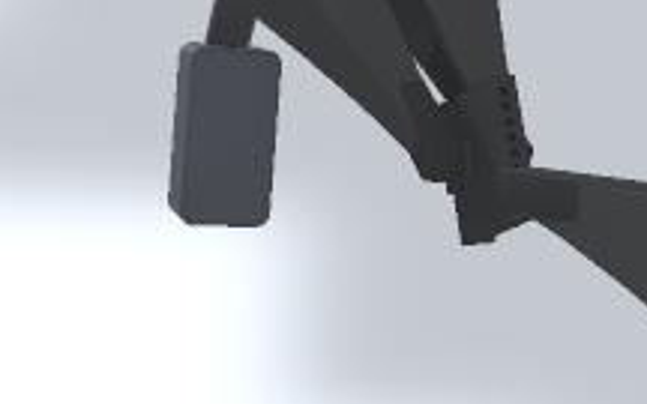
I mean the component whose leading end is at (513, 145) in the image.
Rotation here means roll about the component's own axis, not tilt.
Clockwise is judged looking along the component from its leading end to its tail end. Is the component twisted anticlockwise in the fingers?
Yes

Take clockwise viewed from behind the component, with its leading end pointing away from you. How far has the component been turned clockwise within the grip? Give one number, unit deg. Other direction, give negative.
5

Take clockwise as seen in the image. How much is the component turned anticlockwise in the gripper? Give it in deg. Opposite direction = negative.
5

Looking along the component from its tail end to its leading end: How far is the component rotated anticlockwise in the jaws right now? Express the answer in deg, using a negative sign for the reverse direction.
-5
